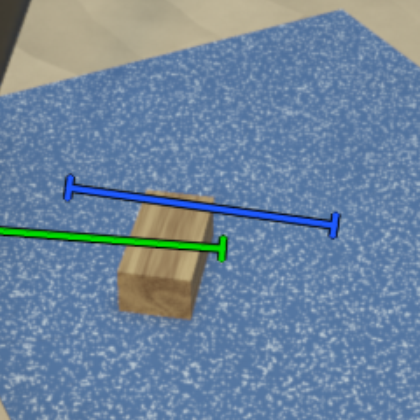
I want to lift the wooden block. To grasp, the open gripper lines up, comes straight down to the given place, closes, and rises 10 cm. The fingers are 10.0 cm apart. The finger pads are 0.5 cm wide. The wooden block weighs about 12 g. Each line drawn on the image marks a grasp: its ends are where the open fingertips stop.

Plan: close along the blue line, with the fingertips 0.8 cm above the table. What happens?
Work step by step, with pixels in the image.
Open fingertips: (69, 187) and (334, 225)
Way in: clear.
Between the pads: nothing. They close 0.3 cm to the side of it.
Answer: The fingers miss it, and close on air.
